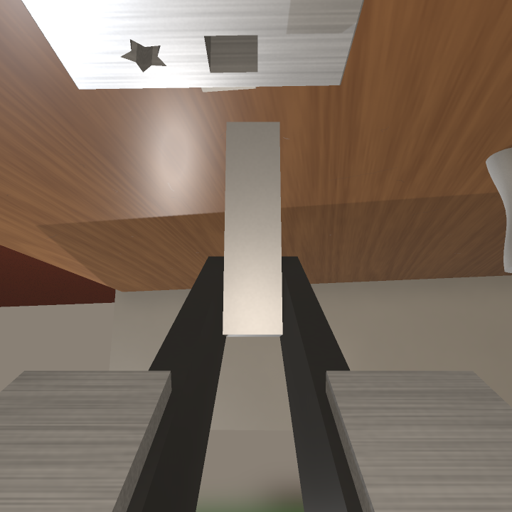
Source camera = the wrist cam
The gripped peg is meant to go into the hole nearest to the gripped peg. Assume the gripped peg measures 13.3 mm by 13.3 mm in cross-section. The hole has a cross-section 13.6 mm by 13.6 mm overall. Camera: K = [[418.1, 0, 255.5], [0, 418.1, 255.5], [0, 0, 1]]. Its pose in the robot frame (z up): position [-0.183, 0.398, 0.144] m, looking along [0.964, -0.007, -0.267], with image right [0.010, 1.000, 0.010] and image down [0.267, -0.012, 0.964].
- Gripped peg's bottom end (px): (253, 135)
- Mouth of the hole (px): (232, 55)
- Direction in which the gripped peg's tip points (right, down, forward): [0.00, -0.97, 0.23]
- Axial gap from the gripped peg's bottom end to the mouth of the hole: 21.7 mm
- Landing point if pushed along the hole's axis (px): (252, 66)
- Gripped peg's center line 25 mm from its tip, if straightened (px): (254, 224)
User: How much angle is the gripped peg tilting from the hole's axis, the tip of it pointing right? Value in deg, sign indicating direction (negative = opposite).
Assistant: 0
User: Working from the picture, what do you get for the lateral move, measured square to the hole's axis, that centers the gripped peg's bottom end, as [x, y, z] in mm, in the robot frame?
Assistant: [-4.6, -5.3, 0.0]
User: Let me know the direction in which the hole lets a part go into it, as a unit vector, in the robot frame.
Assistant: [0.00, 0.00, -1.00]
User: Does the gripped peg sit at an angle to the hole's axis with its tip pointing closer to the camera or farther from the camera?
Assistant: Closer
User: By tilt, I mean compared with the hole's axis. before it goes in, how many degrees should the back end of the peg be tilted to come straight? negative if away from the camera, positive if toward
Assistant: +2°
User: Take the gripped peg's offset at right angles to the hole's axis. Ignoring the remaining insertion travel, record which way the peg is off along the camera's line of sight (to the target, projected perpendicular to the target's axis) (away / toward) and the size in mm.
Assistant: Away, 4.3 mm
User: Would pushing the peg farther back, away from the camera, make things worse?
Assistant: Yes
